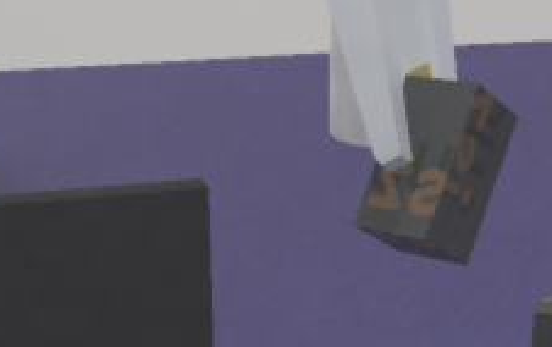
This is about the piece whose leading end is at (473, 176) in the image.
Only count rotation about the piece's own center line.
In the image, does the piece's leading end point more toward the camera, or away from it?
Toward
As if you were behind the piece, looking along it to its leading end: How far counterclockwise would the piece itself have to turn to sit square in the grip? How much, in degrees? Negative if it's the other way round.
4
